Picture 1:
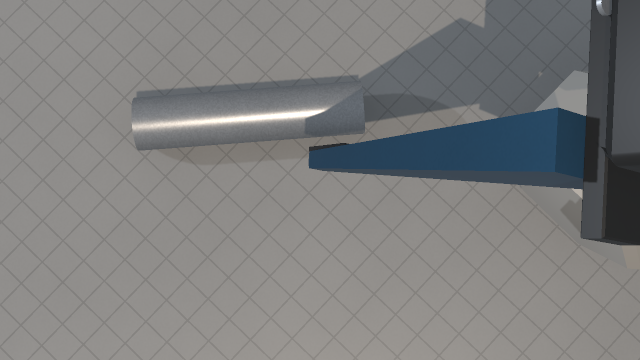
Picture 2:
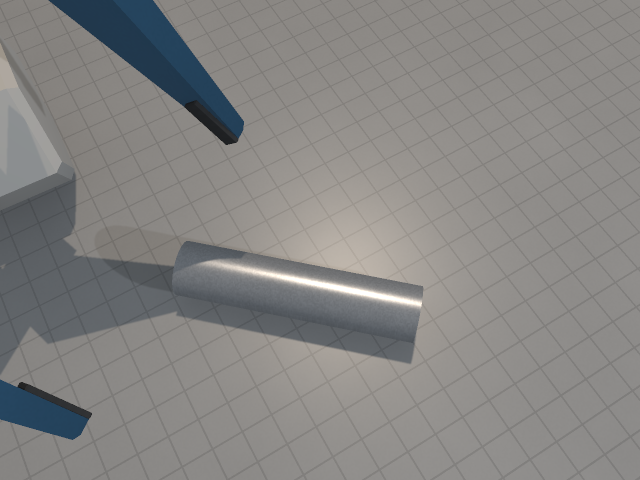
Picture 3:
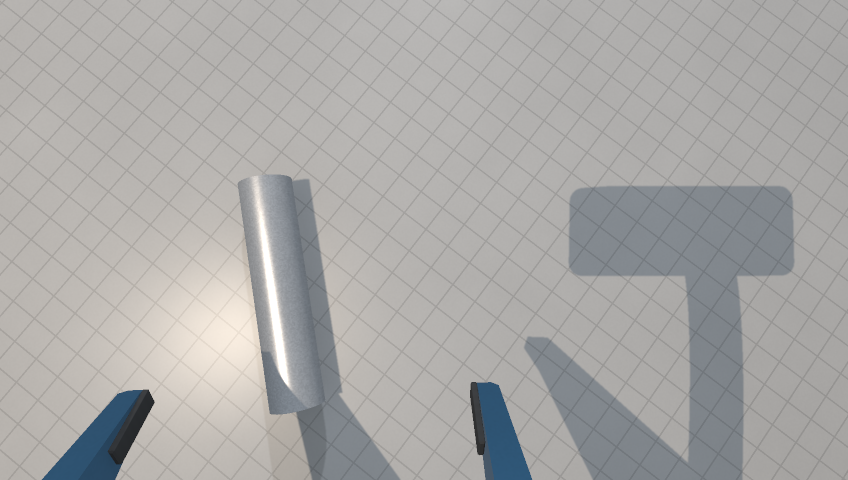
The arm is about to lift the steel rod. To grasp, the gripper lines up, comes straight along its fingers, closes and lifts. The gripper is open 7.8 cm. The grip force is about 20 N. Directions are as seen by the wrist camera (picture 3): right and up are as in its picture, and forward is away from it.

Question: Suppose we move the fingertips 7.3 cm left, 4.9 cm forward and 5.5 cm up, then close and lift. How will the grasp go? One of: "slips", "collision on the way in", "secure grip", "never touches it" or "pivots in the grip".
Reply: collision on the way in

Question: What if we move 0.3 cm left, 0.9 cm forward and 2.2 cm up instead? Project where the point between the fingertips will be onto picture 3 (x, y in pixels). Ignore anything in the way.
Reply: (308, 297)

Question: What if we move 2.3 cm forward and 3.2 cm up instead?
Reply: (330, 257)

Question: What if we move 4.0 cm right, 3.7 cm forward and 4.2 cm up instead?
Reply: (461, 225)

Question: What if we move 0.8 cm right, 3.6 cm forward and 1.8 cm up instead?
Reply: (363, 298)

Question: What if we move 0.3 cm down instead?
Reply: (312, 404)

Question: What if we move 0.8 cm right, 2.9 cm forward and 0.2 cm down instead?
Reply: (362, 366)
